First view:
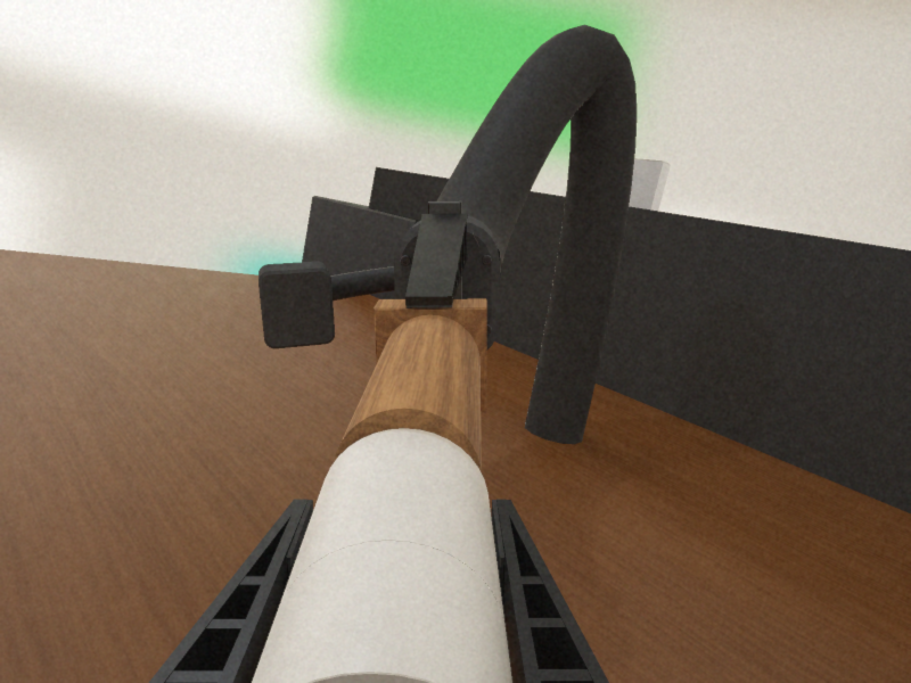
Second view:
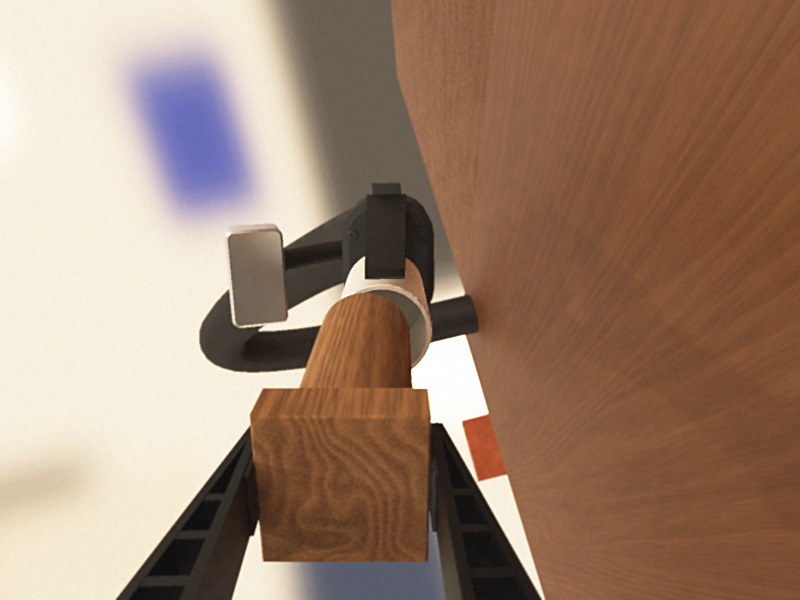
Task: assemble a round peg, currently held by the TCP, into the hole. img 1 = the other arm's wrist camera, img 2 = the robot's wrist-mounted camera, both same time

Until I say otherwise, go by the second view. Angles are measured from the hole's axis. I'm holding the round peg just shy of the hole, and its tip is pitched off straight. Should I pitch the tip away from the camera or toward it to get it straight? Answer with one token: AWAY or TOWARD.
AWAY
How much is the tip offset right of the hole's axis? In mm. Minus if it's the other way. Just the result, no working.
-6
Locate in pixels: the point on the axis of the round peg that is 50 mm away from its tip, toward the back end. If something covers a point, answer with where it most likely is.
x=355, y=404
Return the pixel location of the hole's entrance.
x=382, y=333
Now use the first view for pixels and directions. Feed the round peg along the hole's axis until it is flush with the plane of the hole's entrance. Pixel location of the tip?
x=406, y=479
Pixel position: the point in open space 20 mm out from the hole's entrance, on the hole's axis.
x=410, y=460
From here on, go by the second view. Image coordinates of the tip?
x=365, y=335
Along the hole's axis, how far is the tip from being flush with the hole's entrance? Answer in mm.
1 mm
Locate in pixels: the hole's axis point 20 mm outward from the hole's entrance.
x=381, y=353
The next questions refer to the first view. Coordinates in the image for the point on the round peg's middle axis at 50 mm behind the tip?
x=425, y=390
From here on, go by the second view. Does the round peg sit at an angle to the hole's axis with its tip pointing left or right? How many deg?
0 degrees
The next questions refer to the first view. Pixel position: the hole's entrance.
x=405, y=504
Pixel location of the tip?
x=407, y=477
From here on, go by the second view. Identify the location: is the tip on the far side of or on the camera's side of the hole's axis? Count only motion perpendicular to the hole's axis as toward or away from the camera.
Far side
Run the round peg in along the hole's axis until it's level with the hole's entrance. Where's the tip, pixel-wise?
x=365, y=334
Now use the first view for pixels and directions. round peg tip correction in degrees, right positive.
3
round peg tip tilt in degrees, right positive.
-3
